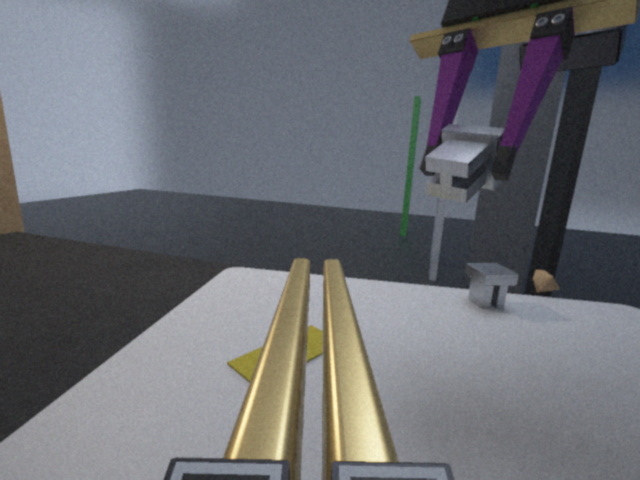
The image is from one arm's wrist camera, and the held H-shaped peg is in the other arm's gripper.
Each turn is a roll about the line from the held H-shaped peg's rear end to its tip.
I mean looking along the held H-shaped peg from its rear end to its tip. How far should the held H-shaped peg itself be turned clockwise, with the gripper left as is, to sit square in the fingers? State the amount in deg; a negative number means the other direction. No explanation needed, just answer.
5
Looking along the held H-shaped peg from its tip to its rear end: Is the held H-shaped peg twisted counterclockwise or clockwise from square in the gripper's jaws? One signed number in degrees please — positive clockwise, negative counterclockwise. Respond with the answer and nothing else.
5
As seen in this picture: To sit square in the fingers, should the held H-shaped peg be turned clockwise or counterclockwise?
counterclockwise
